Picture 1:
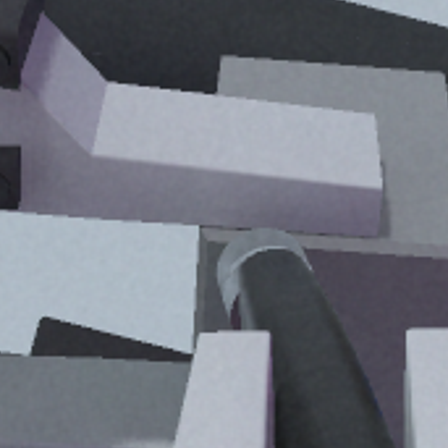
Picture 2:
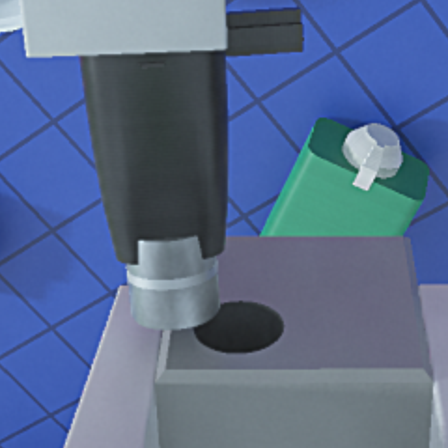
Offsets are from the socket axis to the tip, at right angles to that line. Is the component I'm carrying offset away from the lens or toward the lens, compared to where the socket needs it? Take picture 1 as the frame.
It's offset toward the lens.
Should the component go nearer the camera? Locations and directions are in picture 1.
No
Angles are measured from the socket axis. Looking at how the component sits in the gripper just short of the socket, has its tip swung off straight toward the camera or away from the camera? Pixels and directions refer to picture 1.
Its tip has swung 3° away from the camera.
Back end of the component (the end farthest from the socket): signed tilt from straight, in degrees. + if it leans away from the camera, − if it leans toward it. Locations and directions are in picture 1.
-3°
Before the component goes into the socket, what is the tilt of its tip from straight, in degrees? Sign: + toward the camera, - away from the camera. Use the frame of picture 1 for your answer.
-3°
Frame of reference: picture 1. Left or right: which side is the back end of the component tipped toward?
Right
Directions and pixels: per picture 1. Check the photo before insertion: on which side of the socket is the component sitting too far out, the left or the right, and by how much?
The left, 1.9 mm
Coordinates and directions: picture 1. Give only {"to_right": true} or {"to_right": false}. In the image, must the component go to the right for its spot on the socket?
{"to_right": true}
